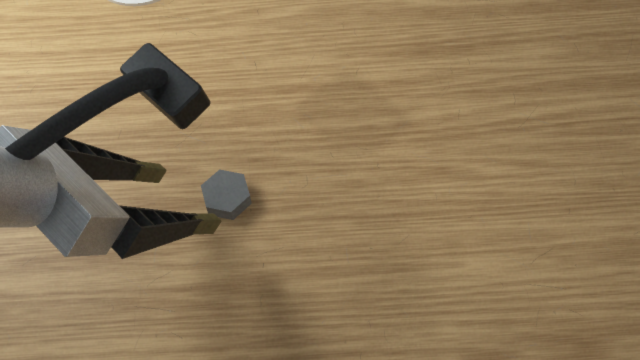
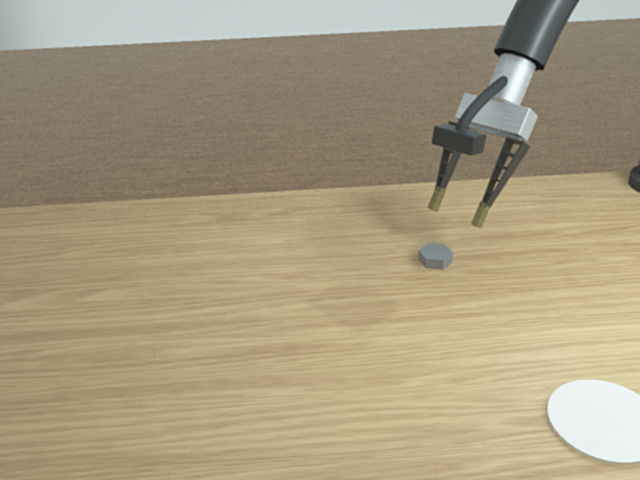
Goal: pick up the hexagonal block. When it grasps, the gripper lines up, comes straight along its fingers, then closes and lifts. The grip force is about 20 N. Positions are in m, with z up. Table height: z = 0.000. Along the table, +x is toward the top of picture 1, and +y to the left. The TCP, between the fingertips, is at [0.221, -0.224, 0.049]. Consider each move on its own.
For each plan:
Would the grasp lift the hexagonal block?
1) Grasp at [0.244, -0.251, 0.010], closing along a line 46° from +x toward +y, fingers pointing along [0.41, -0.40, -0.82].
Yes.
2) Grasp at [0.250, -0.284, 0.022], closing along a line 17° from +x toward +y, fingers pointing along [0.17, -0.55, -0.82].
No.
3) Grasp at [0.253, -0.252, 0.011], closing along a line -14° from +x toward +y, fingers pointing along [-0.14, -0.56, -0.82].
Yes.
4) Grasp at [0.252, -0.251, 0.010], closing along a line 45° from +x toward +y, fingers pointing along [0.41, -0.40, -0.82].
Yes.
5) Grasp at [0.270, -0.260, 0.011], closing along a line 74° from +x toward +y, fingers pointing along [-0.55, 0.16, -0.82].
No.
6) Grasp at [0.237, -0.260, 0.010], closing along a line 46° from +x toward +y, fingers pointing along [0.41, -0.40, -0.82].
No.
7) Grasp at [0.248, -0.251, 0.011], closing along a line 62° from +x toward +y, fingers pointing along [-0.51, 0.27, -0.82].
Yes.
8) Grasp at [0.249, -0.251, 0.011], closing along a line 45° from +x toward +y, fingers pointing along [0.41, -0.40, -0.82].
Yes.
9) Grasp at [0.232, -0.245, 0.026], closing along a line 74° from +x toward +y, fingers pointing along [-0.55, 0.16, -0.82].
No.
